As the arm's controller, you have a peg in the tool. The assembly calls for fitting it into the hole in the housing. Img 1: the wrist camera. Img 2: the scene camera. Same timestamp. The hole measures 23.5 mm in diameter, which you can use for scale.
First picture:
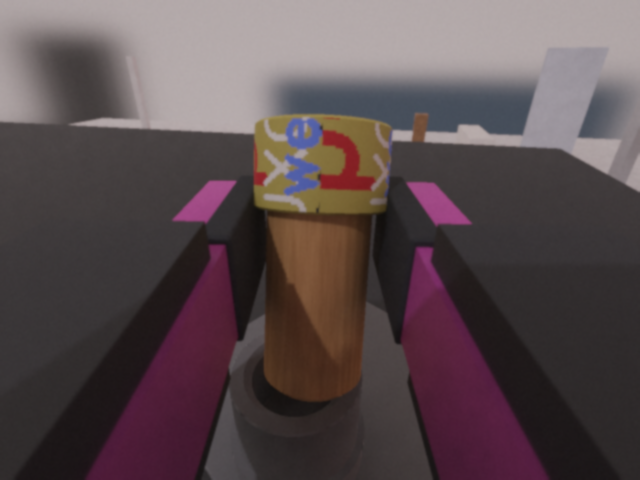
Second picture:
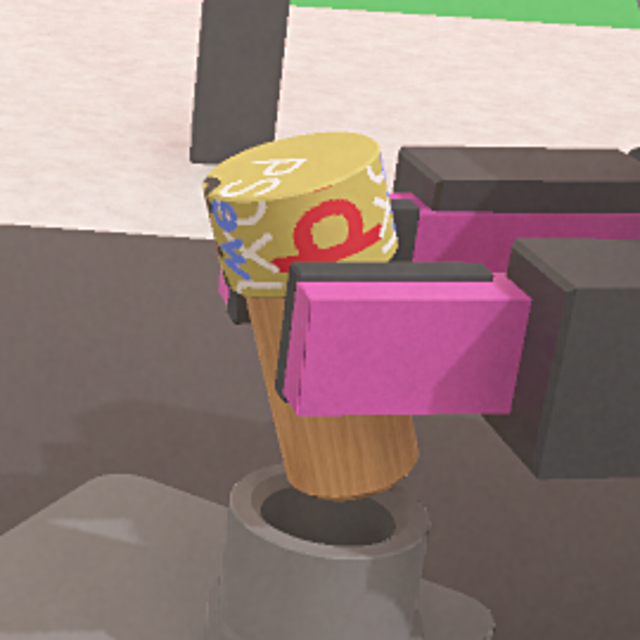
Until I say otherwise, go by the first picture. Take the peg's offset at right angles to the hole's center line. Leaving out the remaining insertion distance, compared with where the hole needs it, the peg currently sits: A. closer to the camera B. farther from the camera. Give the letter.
A
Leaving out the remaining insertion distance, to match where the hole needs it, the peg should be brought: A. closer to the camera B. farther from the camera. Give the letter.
B
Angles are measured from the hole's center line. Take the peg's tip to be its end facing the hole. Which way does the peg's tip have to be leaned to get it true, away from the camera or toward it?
Away
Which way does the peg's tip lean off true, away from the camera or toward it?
Toward
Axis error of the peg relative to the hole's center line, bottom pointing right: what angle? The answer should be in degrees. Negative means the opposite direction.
-3
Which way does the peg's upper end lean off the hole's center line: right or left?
right
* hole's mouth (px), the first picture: (296, 370)
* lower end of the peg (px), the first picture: (312, 375)
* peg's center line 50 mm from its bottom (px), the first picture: (321, 165)
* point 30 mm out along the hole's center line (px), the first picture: (293, 275)
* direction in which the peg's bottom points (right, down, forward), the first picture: [-0.04, 0.98, 0.17]
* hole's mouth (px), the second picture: (329, 506)
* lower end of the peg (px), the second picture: (353, 471)
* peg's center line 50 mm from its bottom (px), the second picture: (299, 209)
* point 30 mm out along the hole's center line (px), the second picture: (351, 348)
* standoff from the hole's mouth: 4 mm
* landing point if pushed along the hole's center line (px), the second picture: (350, 494)
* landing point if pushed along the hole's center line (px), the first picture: (312, 388)
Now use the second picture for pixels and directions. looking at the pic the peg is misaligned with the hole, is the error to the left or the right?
to the right
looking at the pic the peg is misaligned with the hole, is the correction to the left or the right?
to the left
